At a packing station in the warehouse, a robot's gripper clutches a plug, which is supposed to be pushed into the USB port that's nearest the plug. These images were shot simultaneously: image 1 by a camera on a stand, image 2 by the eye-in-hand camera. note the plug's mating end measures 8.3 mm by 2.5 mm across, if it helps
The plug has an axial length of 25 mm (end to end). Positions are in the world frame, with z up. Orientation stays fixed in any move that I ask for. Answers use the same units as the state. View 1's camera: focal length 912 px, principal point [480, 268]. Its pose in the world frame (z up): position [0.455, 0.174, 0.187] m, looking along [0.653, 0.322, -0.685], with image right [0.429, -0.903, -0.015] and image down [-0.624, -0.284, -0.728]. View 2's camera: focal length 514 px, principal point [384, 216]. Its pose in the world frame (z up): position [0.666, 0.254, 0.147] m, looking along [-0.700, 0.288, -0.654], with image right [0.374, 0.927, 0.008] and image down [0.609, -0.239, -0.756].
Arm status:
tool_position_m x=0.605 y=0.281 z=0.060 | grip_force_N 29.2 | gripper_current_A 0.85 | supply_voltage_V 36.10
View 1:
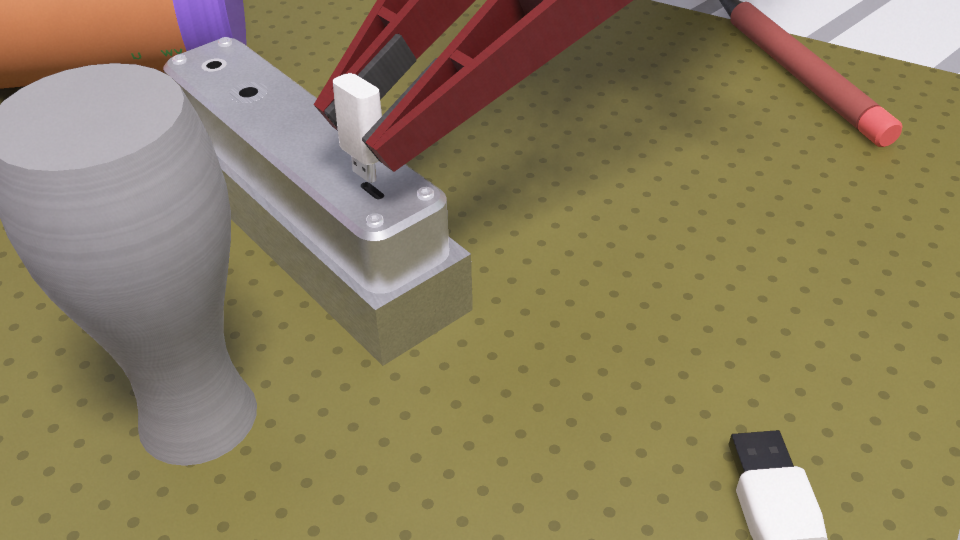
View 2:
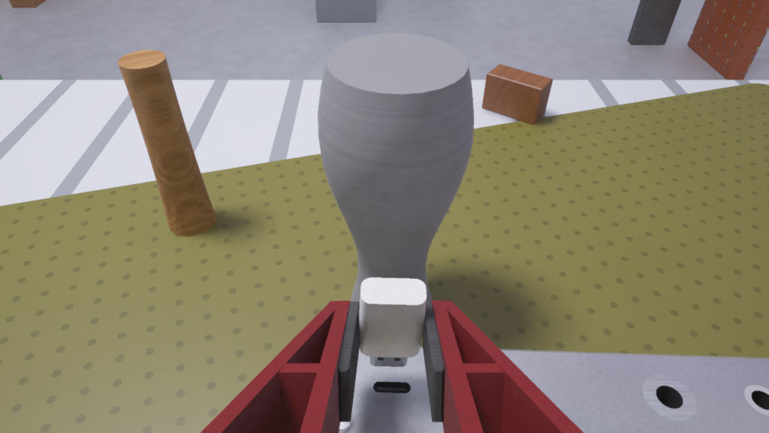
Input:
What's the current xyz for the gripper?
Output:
x=0.605 y=0.281 z=0.060
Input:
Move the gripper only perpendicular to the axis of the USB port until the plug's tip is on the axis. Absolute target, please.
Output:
x=0.607 y=0.281 z=0.060
